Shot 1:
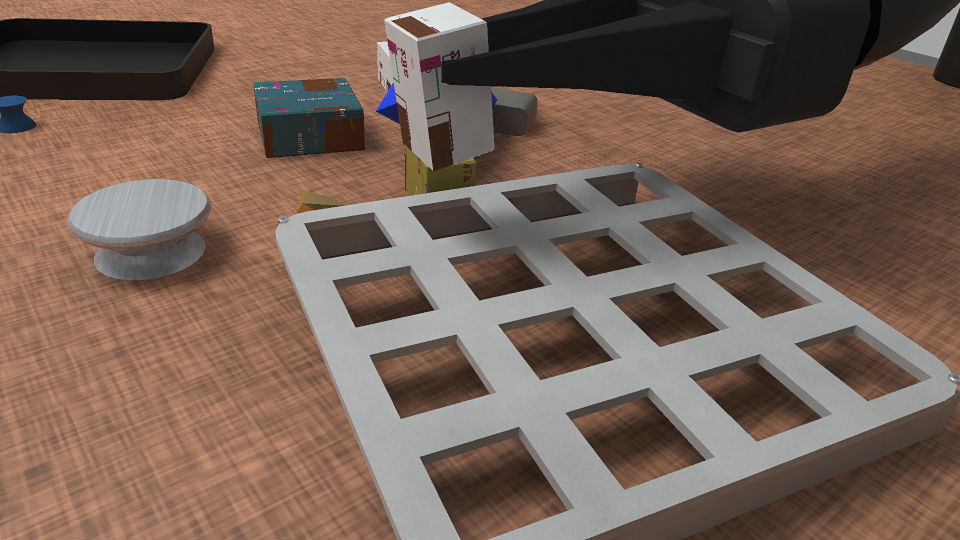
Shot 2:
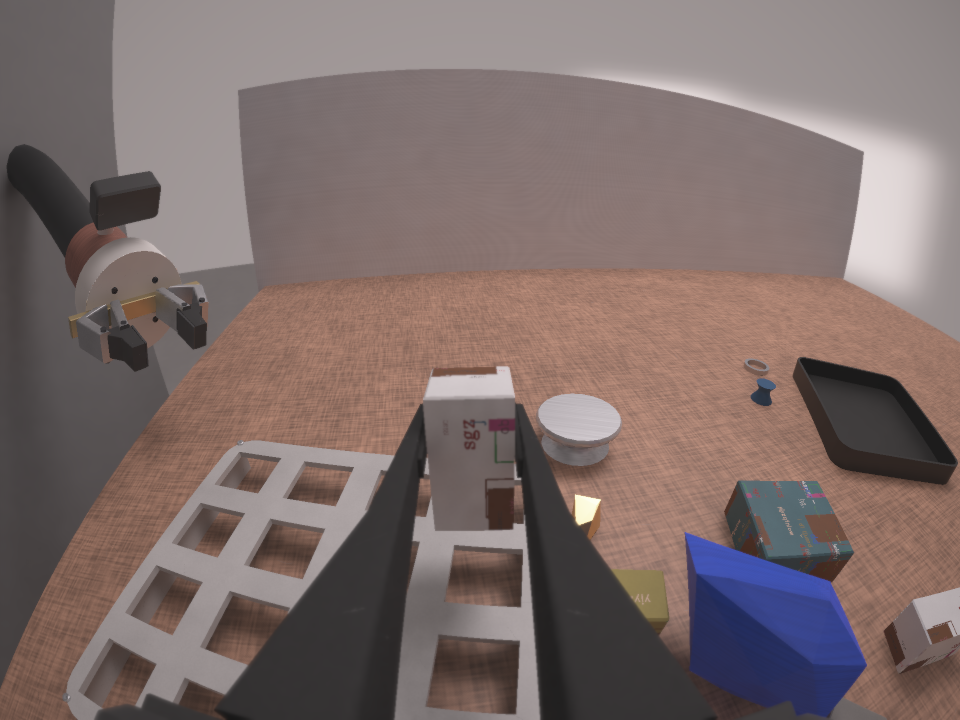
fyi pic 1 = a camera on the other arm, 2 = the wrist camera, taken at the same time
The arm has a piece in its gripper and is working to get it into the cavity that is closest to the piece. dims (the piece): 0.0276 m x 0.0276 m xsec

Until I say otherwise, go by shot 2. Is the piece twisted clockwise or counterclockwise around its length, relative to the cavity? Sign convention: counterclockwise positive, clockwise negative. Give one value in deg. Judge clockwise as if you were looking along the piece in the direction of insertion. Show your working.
Across its tip, its midline runs from [440, 509] to [509, 508]
Matched to the cavity, that would run from [440, 507] to [509, 509]
So it's rolled about 5° counterclockwise
So: +5
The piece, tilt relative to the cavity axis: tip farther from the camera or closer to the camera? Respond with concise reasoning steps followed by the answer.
Tip at [474, 508]
50 mm back along its center line: [469, 386]
If it were straight, that would be at [473, 397]
The difference has a component of 12.6 px farther from the camera
At about 1.62 px/mm, that's 12.6 / 1.62 = 7.8 mm
Its rear end leans asin(7.8 / 50) = 9° that way, so its tip points closer to the camera
So: closer
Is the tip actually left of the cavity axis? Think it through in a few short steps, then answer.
Tip at [474, 508], cavity at [485, 575]
Gap along the axis ≈ 35.6 mm
Pushed straight in, it lands at [475, 564]
Its miss has a component of 10.7 px left
Scale that way ≈ 2.35 px/mm
Offset = 10.7 / 2.35 = 4.6 mm
So: yes
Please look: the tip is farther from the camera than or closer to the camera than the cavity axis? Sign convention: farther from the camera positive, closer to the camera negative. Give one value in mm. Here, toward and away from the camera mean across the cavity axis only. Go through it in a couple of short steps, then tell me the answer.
Shot 2: tip at [474, 508], cavity at [485, 575]
Shot 1: tip at [448, 147], cavity at [452, 217]
Let g be the gap along the axis, d the offset away from shot 2's camera, and s the offset to the right in shot 2
s ≈ -4.5 mm
In shot 2 it looks 25.2 mm out along the axis: 0.57 g + 0.82 d + 0.02 s = 25.2
In shot 1 it looks 28.0 mm out along the axis: 0.88 g - 0.23 d + 0.42 s = 28.0
Solving: g = 35.6 mm, d = 6.1 mm
So: +6.1
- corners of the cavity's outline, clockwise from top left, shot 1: [407, 207], [470, 197], [499, 228], [432, 239]
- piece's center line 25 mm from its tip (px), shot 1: [441, 90]
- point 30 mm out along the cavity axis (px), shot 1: [455, 154]
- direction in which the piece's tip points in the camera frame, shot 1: [0.07, 0.78, 0.62]
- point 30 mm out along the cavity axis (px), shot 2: [486, 530]
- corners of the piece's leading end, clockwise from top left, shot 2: [442, 489], [507, 488], [511, 529], [437, 531]
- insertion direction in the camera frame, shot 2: [0.00, 0.89, 0.46]
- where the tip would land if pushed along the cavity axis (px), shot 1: [445, 224]
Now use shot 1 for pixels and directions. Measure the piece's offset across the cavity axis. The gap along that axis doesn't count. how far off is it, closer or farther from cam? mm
closer, 6.8 mm
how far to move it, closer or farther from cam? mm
farther, 6.8 mm
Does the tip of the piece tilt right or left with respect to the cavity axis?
right
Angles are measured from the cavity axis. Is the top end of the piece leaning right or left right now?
Left
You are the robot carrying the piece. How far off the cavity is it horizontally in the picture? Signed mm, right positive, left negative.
-3.0 mm
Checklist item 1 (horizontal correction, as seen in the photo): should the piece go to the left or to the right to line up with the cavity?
Right
